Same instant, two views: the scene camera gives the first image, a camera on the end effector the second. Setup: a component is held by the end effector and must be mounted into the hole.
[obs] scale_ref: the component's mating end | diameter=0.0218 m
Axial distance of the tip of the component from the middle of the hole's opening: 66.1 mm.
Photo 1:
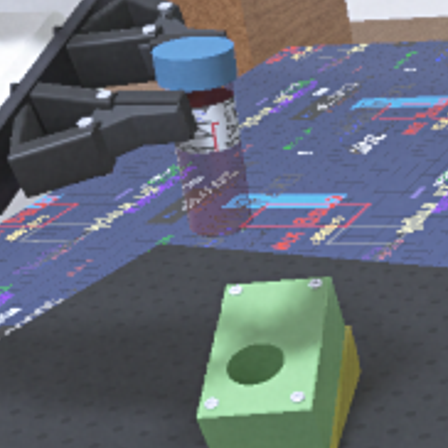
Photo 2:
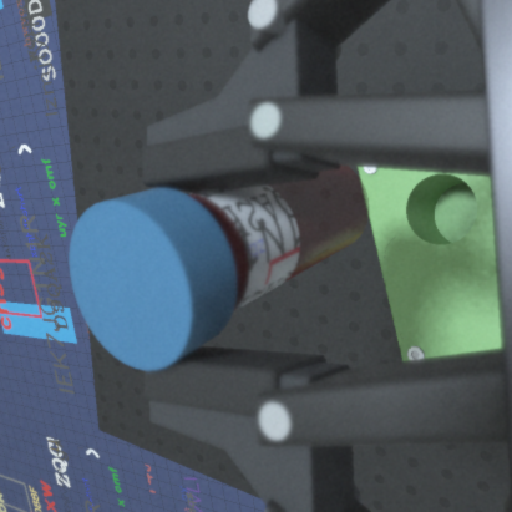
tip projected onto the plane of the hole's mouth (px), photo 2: (427, 218)
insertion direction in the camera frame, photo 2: [0.60, 0.06, 0.80]
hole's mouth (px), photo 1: (255, 364)
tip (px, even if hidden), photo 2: (327, 203)
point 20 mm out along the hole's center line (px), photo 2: (417, 204)
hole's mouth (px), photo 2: (440, 209)
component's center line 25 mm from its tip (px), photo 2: (266, 228)
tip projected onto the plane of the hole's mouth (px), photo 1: (268, 360)
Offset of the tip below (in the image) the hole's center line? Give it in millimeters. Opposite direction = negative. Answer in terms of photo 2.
3.5
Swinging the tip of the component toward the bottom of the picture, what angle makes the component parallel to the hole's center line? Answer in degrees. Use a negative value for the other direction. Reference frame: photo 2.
16
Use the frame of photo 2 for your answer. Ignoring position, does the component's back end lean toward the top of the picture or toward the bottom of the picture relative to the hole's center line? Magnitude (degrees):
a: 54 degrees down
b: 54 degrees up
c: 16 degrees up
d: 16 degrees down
d
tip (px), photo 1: (221, 225)
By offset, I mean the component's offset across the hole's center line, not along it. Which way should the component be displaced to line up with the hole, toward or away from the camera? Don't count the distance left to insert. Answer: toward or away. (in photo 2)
toward
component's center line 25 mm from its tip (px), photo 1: (210, 157)
